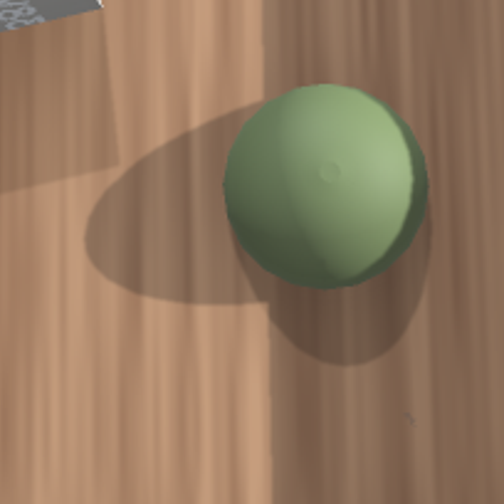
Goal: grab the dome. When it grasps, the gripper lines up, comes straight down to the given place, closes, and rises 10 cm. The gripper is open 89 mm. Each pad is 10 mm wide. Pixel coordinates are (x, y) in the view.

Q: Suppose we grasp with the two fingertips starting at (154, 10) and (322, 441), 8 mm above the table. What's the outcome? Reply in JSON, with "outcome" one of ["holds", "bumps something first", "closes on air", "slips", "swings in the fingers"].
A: {"outcome": "slips"}
